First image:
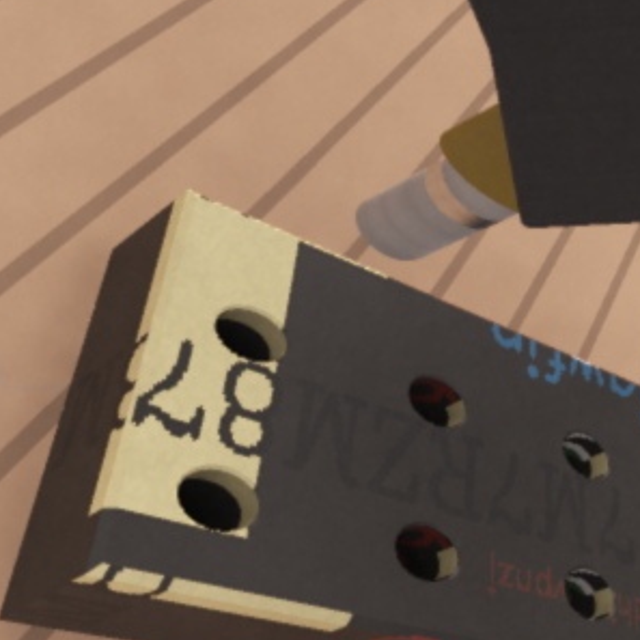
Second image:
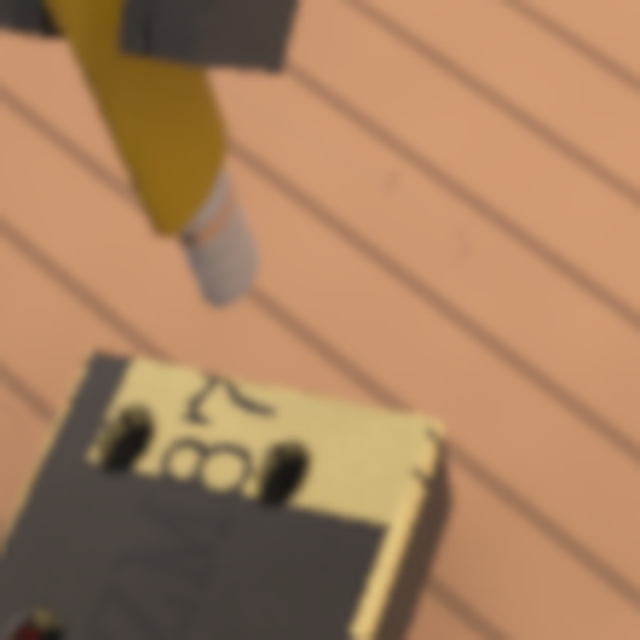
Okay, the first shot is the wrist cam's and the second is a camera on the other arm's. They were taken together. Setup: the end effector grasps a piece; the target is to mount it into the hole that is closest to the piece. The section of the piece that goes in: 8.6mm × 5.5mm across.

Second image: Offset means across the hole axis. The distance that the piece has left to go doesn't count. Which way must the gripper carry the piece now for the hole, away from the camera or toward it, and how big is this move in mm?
Toward the camera, 4 mm.

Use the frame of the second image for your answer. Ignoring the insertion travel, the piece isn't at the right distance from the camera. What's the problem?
It's too far from the camera.

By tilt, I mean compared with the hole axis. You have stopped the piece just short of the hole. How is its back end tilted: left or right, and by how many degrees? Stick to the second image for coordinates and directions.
Left, 5°
